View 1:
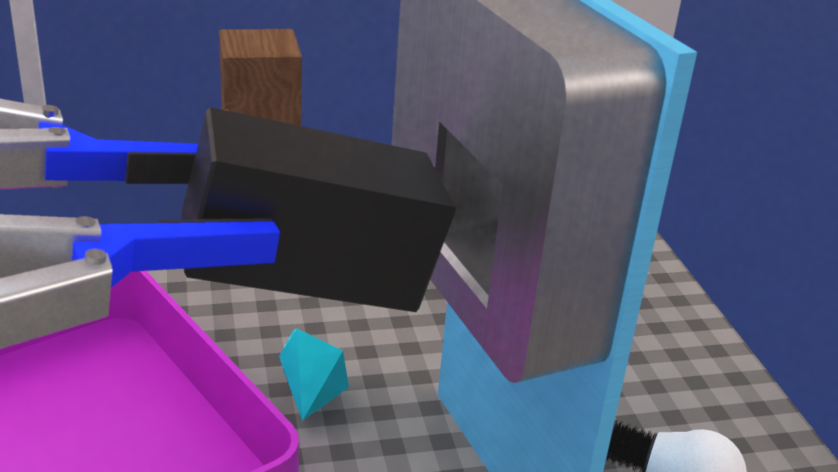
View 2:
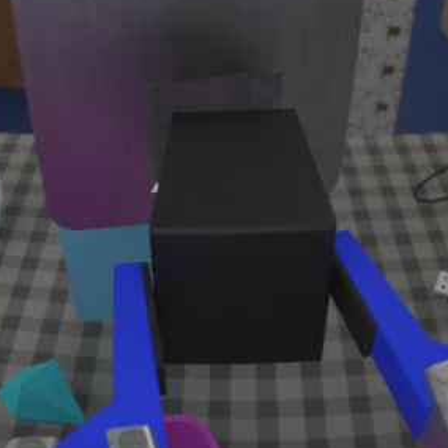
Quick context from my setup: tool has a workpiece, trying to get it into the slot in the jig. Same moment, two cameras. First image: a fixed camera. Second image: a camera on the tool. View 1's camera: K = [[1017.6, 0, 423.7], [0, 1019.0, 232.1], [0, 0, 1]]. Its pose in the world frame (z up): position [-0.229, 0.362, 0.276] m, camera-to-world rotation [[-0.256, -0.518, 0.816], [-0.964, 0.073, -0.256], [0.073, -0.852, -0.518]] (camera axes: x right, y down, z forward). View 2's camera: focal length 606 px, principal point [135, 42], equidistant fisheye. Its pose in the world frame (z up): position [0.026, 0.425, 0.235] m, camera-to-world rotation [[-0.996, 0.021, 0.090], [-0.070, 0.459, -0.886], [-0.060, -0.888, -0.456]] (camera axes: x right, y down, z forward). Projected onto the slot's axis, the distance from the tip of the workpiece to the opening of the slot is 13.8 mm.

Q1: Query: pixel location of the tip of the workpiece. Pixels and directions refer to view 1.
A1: [424, 231]
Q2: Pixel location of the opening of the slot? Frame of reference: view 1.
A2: [462, 213]
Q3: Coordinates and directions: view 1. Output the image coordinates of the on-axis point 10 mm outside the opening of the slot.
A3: [432, 218]
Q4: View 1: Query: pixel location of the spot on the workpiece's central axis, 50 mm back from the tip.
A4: [256, 200]
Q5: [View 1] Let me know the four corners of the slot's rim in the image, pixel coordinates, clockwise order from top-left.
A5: [441, 129], [498, 187], [484, 299], [431, 235]
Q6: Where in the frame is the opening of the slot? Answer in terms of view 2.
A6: [215, 134]
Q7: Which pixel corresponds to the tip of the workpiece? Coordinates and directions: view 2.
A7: [234, 165]
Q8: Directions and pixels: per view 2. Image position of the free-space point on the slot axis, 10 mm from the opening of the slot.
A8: [222, 153]
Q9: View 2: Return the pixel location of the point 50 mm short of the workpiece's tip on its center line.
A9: [240, 258]
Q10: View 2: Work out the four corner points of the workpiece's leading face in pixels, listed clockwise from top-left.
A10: [176, 114], [291, 110], [288, 211], [181, 214]
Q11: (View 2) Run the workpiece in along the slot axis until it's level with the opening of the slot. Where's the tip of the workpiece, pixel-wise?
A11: [225, 137]
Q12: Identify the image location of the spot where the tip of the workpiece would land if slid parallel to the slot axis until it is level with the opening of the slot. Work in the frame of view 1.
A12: [466, 223]
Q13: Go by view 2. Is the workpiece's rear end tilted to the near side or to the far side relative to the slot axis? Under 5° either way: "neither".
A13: Near side
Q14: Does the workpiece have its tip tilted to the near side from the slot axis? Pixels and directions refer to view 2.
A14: No
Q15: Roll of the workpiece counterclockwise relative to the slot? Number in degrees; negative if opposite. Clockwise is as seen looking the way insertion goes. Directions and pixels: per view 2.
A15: 0
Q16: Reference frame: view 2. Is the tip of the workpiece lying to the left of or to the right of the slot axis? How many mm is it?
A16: Right, 2.4 mm
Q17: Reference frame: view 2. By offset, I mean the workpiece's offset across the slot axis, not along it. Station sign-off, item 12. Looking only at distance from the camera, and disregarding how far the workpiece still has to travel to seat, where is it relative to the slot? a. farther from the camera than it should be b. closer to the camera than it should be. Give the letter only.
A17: a
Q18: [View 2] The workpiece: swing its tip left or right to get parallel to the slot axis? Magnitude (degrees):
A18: Left, 7°
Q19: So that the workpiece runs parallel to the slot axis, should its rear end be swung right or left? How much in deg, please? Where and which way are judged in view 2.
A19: Right, 7°
